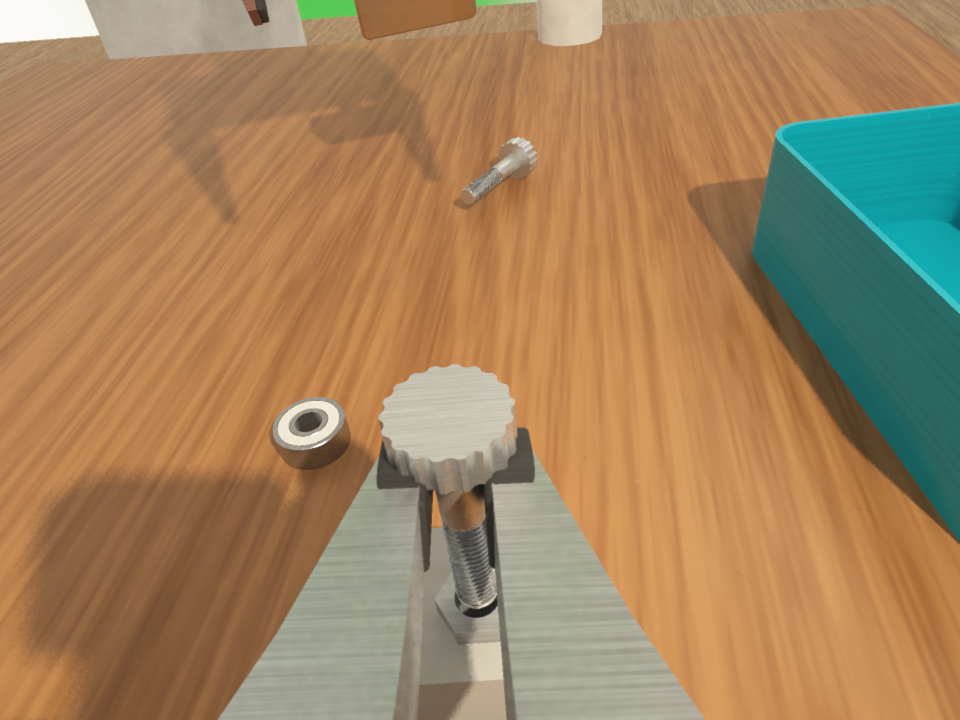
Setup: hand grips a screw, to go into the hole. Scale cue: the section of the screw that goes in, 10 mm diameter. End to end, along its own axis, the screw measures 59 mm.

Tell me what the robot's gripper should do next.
It's lined up and straight, so slide it straight in.
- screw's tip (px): (477, 589)
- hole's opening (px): (477, 596)
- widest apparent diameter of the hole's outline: 46 px
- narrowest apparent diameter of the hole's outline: 42 px
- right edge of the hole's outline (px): (499, 591)
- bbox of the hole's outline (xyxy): [454, 575, 500, 617]
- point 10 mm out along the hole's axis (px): (473, 572)
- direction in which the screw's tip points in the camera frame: [0.10, 0.76, 0.64]
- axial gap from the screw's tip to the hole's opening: 2.4 mm
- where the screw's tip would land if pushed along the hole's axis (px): (478, 595)
